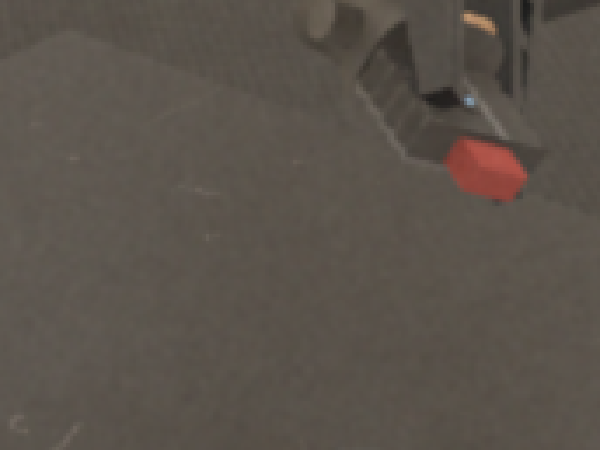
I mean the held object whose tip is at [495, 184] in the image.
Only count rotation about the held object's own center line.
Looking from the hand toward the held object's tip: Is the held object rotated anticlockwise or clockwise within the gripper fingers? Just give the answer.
clockwise
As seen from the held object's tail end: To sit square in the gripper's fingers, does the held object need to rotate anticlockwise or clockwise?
anticlockwise
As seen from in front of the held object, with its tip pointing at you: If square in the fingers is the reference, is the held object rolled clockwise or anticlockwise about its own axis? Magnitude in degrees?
30.5° anticlockwise
